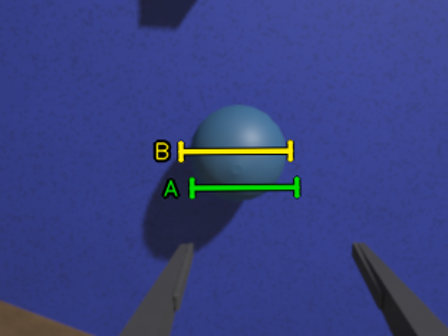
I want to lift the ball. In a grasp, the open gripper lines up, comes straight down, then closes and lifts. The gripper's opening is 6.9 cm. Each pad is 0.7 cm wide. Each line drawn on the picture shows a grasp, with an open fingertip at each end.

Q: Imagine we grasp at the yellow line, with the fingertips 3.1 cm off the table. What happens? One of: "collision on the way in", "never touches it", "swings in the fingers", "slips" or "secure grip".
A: secure grip
